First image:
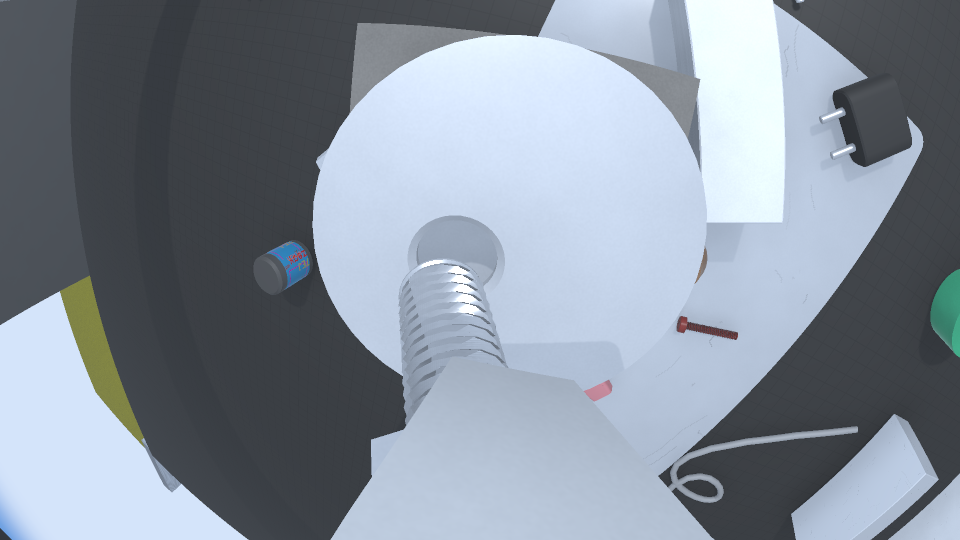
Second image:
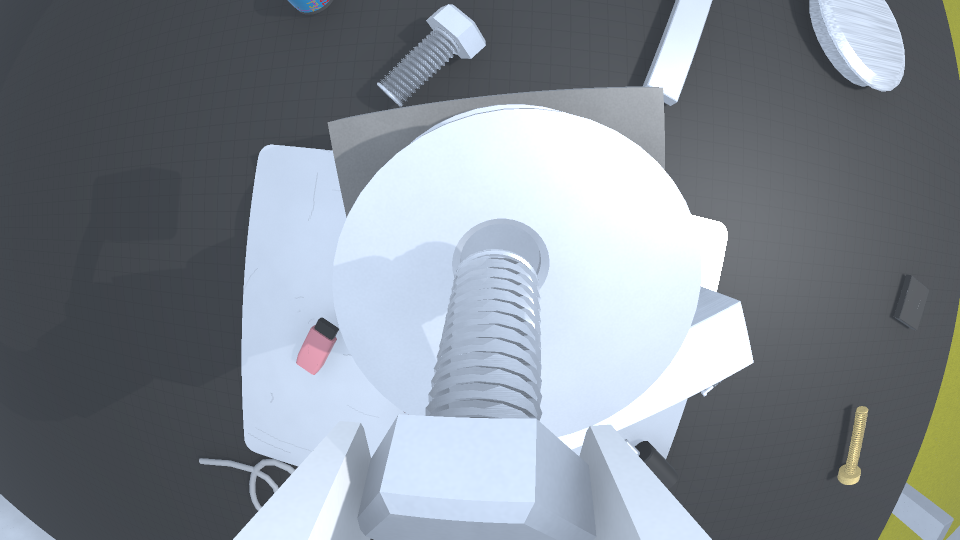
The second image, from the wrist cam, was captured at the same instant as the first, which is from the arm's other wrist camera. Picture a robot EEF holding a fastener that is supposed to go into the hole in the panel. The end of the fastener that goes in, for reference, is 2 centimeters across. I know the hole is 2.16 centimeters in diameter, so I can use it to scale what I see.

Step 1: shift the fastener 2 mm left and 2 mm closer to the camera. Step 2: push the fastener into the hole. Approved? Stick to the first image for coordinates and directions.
Not yet. That move goes the wrong way. Tilt the fastener's back end 14 deg left and 6 deg closer to the camera, pivoting on its tip. Move the fastener 2 mm right and 2 mm closer to the camera. Then slide it straight in.
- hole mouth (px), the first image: (455, 261)
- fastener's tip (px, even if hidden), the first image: (440, 291)
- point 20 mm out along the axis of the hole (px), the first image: (447, 300)
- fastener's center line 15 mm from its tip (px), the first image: (448, 335)
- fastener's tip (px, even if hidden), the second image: (496, 281)
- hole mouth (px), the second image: (501, 265)
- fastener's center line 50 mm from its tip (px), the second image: (475, 492)
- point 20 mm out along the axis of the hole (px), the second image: (505, 301)
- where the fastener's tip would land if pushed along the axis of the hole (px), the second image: (494, 258)
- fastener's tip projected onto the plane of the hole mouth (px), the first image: (447, 265)
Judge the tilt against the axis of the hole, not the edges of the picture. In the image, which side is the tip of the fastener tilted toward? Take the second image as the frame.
Right
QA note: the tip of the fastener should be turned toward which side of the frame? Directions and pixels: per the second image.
Left
